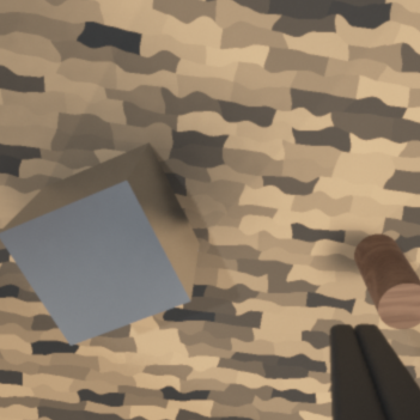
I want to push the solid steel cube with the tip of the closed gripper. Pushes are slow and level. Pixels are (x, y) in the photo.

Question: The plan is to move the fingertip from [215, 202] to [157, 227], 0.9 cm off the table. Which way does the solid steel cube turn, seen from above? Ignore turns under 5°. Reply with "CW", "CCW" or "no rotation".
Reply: CW

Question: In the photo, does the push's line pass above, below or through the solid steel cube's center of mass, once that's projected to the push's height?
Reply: Below it

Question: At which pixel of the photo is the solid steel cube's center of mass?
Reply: [111, 239]

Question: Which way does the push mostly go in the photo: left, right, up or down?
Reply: left
